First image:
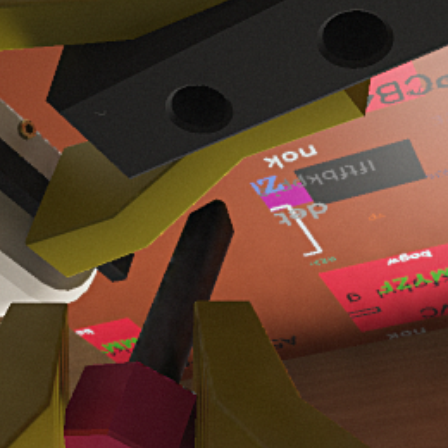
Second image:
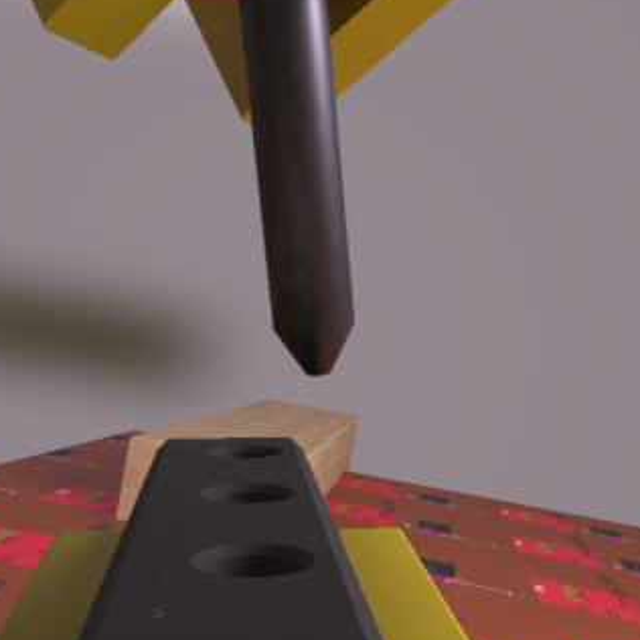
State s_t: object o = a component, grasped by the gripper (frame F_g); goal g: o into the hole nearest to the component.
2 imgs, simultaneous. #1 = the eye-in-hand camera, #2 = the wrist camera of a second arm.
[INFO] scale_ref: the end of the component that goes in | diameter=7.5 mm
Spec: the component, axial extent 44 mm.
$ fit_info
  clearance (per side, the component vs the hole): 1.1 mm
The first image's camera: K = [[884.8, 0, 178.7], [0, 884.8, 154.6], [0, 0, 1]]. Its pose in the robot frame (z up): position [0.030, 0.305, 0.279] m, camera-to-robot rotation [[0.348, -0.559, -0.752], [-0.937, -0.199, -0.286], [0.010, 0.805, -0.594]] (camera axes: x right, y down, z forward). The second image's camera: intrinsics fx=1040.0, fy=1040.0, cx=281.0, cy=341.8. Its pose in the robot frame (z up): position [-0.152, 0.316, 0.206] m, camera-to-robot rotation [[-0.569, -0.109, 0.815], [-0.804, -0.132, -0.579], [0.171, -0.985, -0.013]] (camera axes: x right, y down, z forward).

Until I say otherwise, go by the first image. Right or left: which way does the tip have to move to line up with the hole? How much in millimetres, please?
Left, 5 mm
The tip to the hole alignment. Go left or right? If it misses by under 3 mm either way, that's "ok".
Left
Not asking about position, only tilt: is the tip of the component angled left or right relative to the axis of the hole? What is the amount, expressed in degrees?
Right, 11°
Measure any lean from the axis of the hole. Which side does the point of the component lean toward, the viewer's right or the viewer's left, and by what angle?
The viewer's right, 11°
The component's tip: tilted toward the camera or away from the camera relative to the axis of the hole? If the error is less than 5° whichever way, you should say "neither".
neither
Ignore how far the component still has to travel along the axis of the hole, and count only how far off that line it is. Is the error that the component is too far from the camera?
Yes
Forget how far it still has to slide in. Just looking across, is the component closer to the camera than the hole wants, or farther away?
farther away
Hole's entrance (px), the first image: [199, 109]
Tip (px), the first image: [218, 204]
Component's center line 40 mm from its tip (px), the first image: [129, 435]
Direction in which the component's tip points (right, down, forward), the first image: [0.32, -0.70, 0.64]
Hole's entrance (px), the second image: [253, 559]
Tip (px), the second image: [318, 372]
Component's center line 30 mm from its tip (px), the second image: [285, 35]
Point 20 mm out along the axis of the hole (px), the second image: [253, 340]
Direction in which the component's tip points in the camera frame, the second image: [0.10, 0.97, 0.22]
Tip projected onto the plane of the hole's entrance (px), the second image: [317, 553]
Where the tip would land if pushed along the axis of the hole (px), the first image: [228, 128]
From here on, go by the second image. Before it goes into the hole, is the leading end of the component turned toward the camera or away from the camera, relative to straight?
away
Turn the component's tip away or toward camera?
toward
